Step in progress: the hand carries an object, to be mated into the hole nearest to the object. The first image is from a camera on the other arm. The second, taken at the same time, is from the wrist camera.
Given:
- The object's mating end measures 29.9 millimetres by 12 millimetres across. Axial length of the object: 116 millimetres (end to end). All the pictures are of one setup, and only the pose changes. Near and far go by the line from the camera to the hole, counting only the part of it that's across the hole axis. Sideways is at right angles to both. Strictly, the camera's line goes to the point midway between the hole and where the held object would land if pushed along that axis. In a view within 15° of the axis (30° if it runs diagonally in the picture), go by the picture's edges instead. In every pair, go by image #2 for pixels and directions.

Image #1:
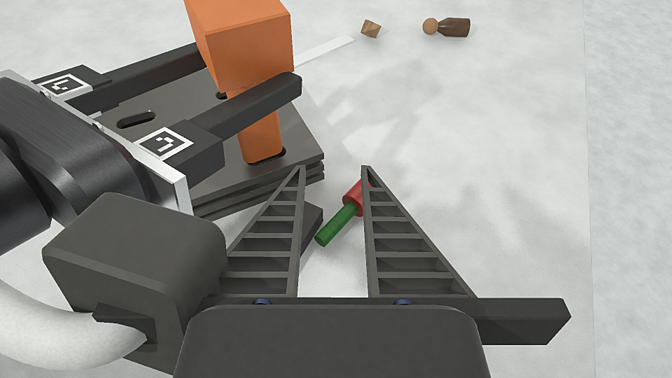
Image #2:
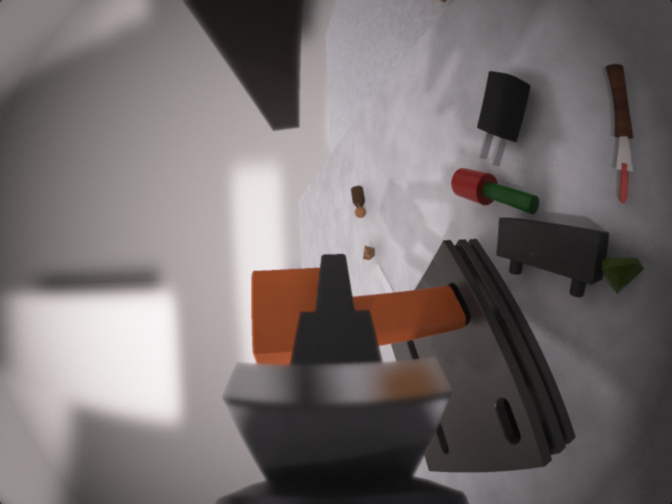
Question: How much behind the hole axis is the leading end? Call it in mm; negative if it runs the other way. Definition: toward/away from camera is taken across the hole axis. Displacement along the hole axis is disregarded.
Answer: -3.1

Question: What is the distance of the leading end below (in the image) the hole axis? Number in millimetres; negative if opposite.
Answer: +1.3

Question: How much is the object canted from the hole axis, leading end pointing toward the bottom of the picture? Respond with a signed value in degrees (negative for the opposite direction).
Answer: +1

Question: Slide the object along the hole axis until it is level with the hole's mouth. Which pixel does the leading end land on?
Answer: (461, 305)

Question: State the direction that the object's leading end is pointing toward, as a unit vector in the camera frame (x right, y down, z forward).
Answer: [0.97, -0.04, 0.24]

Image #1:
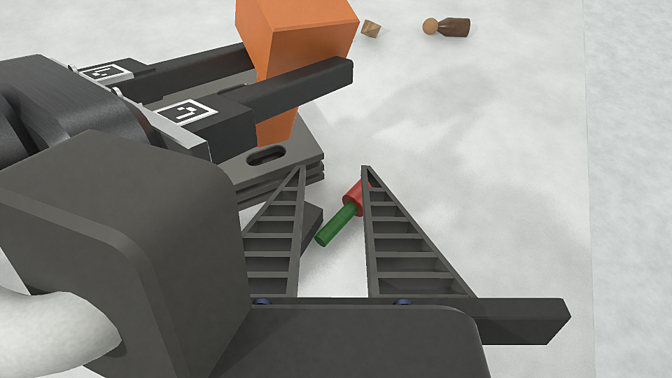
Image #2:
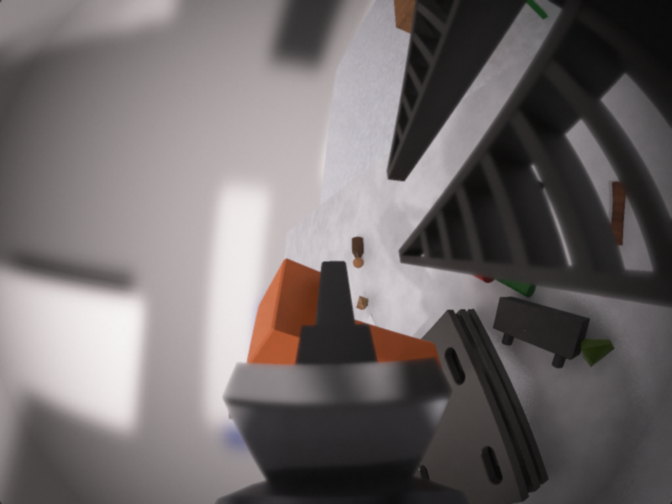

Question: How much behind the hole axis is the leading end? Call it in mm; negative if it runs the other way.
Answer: -4.6

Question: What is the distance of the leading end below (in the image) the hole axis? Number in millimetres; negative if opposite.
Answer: -5.6

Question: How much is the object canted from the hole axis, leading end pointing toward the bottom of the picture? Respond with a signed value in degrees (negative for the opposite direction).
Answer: +13

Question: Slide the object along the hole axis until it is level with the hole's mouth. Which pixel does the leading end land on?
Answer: (457, 357)

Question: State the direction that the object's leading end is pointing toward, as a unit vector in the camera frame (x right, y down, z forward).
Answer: [0.87, 0.38, 0.32]
